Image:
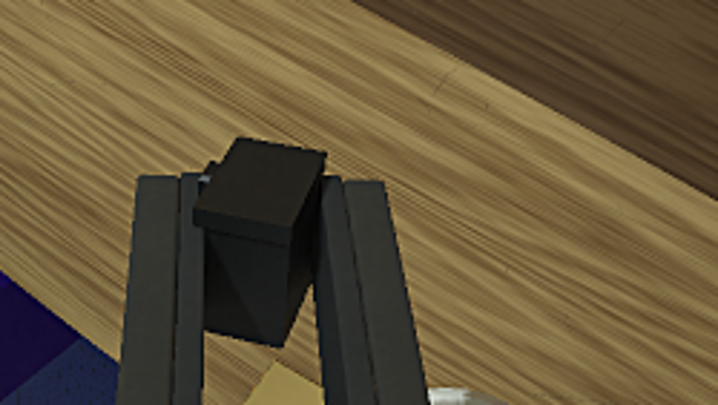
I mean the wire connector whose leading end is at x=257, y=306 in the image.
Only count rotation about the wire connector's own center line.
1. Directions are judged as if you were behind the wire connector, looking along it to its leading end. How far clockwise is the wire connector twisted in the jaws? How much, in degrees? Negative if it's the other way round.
20

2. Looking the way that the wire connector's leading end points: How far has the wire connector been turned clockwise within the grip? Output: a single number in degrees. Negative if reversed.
20
